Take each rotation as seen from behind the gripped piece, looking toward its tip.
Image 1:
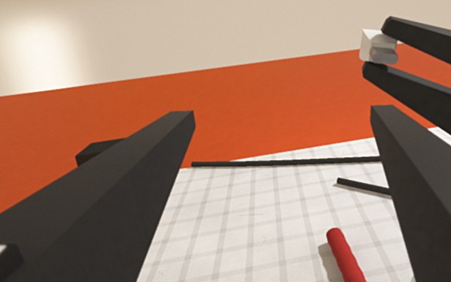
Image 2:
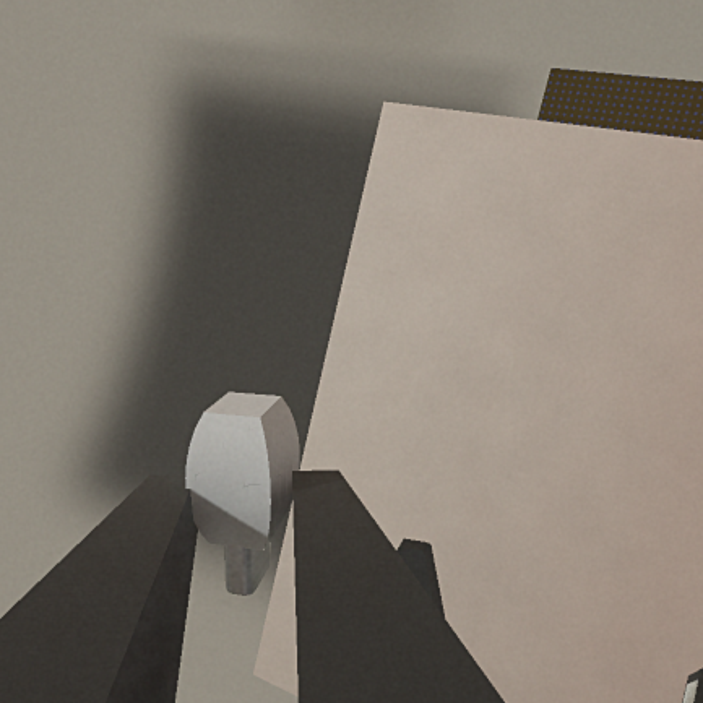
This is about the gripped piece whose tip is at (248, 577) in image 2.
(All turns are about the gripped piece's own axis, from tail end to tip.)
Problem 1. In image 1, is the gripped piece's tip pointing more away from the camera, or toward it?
toward
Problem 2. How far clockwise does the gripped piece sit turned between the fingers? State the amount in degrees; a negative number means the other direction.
+17
